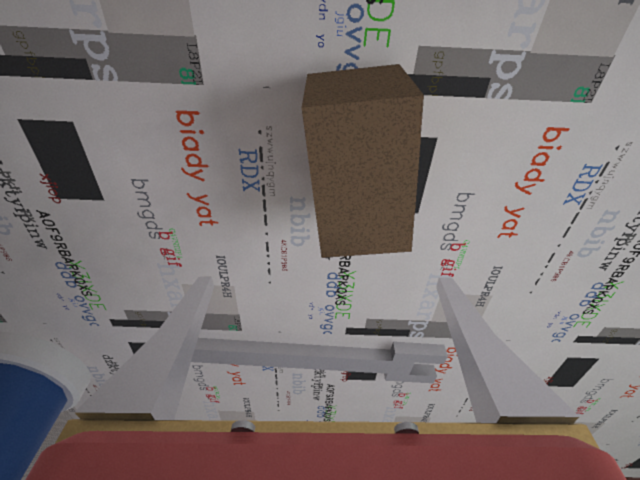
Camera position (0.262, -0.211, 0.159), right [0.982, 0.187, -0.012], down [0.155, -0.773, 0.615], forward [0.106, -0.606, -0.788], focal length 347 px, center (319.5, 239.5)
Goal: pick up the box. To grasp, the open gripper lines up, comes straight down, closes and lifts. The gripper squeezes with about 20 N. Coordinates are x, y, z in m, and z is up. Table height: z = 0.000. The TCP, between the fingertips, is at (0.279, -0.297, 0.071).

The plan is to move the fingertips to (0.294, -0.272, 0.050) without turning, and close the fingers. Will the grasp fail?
Yes.

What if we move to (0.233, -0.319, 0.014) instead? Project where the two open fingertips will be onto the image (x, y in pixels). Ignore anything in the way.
(150, 219) and (305, 220)

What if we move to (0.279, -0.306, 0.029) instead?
(235, 231) and (406, 232)

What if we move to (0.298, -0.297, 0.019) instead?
(278, 209) and (445, 210)

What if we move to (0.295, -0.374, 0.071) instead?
(244, 394) and (405, 395)
